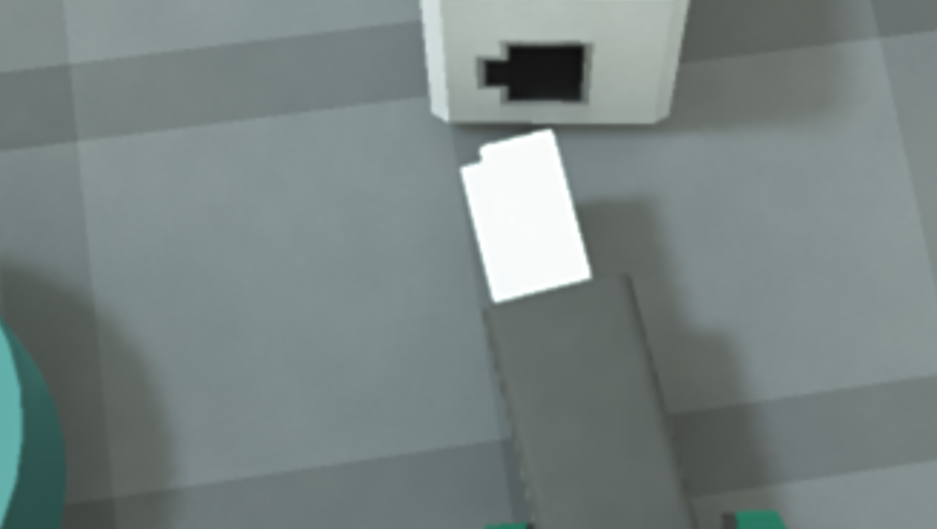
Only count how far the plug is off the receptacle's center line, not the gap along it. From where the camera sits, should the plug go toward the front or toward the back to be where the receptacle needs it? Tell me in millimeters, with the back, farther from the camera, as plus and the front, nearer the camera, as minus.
-2.5 mm
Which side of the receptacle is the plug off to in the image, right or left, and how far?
Left, 2.3 mm
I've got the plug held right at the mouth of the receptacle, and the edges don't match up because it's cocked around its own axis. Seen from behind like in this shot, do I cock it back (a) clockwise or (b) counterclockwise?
a
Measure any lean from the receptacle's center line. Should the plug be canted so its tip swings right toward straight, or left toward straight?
Right
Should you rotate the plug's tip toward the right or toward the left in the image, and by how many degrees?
Toward the right, 13°
